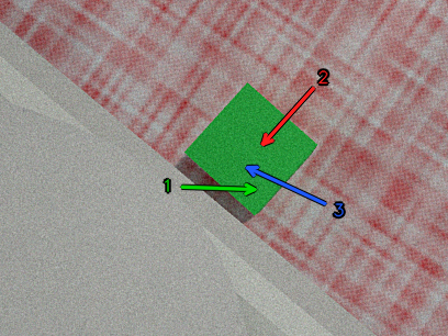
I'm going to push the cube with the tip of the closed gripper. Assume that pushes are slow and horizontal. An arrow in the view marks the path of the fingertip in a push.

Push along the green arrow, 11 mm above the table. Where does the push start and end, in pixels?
From (182, 186) to (254, 189)

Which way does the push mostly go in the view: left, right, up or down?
right

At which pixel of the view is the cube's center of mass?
(253, 153)

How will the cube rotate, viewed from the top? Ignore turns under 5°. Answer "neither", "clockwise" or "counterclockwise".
counterclockwise
